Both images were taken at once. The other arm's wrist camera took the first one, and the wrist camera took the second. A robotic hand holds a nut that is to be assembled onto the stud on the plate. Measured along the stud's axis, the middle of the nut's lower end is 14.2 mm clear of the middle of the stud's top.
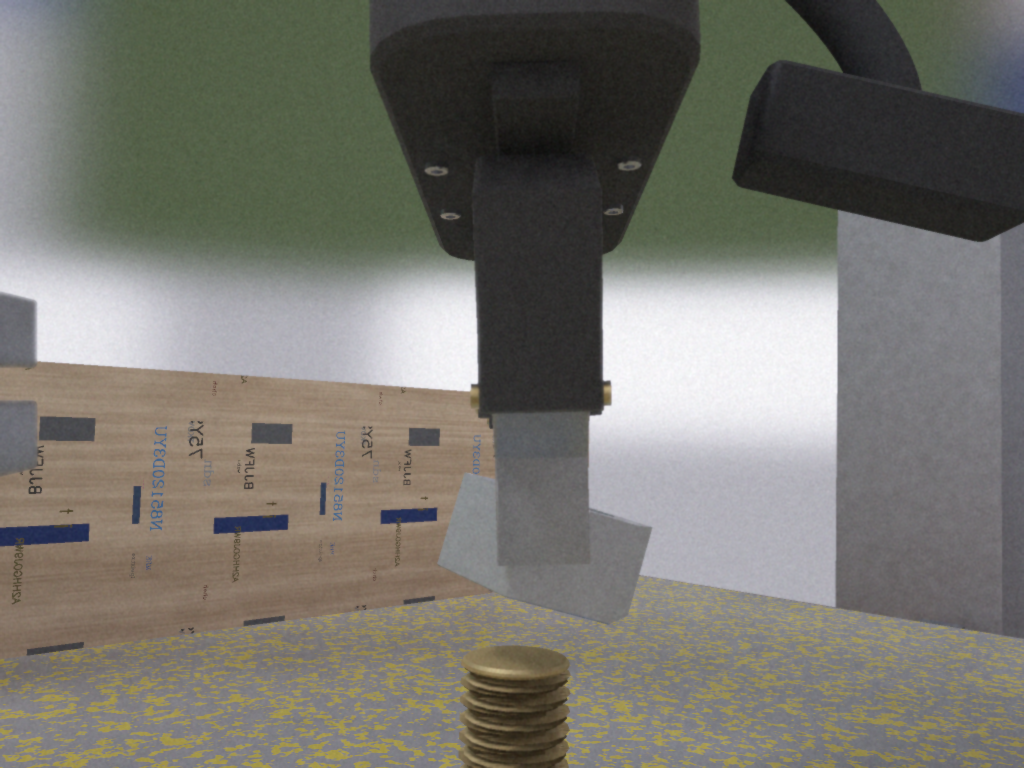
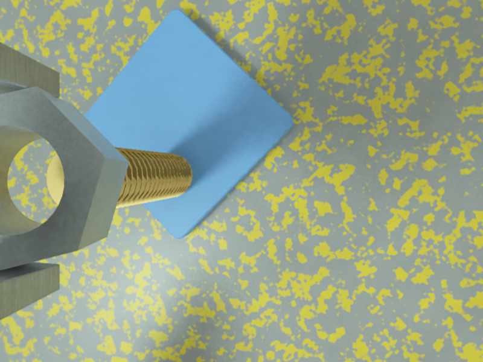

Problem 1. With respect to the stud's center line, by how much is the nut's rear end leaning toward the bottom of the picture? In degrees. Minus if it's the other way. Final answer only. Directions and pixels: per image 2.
-1

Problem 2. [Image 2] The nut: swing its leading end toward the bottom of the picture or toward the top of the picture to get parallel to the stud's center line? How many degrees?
up, 1°

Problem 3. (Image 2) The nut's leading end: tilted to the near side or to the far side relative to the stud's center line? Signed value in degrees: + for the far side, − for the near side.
+15

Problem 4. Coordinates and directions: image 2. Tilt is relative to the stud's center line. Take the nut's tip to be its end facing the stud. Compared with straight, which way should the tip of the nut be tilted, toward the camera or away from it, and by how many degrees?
Toward the camera, 15°

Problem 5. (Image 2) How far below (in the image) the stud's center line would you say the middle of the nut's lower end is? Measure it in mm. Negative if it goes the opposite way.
+0.3

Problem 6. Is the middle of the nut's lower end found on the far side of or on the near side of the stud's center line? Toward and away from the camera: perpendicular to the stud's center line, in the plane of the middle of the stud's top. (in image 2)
near side

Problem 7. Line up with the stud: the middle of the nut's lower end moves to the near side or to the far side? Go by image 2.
far side
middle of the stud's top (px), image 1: (516, 657)
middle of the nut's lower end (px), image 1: (534, 591)
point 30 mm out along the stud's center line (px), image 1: (519, 517)
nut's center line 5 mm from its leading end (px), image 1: (540, 569)
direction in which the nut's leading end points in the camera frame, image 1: [-0.28, 0.95, -0.08]
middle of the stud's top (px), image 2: (75, 179)
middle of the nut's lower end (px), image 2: (52, 180)
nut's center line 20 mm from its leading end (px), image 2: (8, 180)
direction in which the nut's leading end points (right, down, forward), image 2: [-0.05, 0.00, 1.00]
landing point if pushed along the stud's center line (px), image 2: (85, 179)
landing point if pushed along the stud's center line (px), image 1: (532, 657)
